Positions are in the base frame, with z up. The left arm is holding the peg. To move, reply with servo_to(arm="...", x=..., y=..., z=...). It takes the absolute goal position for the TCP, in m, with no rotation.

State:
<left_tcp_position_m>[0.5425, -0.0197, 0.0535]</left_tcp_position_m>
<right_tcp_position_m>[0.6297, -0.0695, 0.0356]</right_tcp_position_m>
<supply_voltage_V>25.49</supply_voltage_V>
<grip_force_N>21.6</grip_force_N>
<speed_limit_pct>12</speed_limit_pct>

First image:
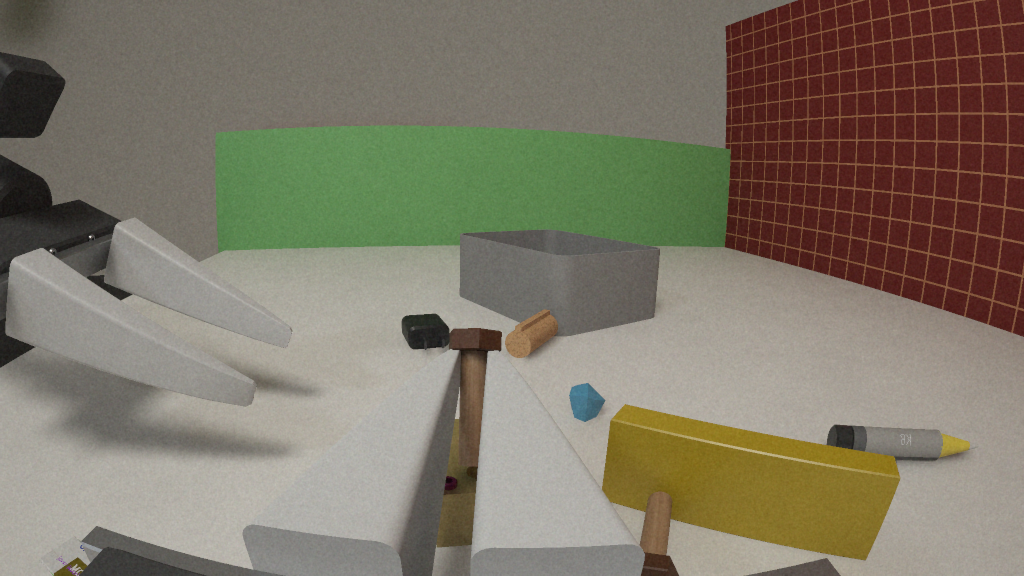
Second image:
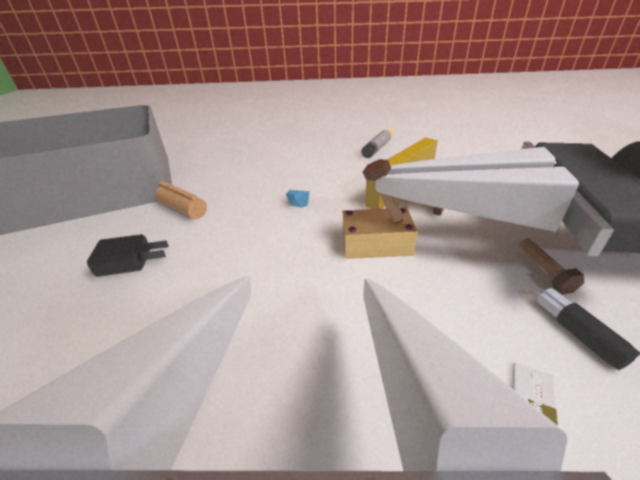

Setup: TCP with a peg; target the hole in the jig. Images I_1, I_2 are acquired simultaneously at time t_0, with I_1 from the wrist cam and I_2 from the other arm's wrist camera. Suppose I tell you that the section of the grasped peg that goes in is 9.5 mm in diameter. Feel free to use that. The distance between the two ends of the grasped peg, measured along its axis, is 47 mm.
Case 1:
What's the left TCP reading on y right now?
-0.0197

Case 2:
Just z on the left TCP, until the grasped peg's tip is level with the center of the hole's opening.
servo_to(arm="left", x=0.5425, y=-0.0197, z=0.0505)
